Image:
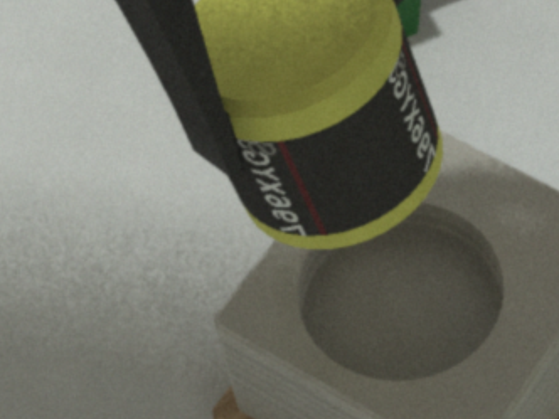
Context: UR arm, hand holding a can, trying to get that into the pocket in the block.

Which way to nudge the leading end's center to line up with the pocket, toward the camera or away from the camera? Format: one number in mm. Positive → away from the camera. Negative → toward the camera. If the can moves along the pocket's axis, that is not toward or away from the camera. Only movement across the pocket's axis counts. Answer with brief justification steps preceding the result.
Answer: Leading end at (344, 171), pocket at (400, 288)
Gap along the axis ≈ 34.4 mm
Pushed straight in, it lands at (356, 265)
Its miss has a component of 27.6 px away from the camera
Scale that way ≈ 4.31 px/mm
Offset = 27.6 / 4.31 = 6.4 mm
Answer: -6.4

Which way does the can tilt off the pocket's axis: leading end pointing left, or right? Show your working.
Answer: Leading end at (344, 171)
30 mm back along its center line: (296, 62)
If it were straight, that would be at (331, 75)
The difference has a component of 33.6 px left
At about 5.84 px/mm, that's 33.6 / 5.84 = 5.8 mm
Its back end leans asin(5.8 / 30) = 11° that way, so its leading end points right
Answer: right

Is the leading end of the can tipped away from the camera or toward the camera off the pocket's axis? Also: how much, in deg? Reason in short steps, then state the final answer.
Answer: If it were straight, the can would be seen about 34° from end-on
It's seen about 43° from end-on
Its back end leans 43 - 34 = 9° away from the camera, so its leading end points toward the camera
Answer: toward, 9 degrees

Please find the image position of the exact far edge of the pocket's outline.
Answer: (390, 201)

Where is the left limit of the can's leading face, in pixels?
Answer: (254, 193)

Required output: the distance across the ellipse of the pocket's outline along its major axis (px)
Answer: 207 px

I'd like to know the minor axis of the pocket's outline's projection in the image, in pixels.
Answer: 179 px

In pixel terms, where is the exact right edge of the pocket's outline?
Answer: (502, 276)

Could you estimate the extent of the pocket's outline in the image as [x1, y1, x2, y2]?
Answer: [297, 201, 503, 380]

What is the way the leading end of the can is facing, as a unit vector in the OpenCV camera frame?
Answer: [0.23, 0.62, 0.75]

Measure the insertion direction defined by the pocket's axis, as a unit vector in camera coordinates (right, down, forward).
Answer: [0.02, 0.54, 0.84]
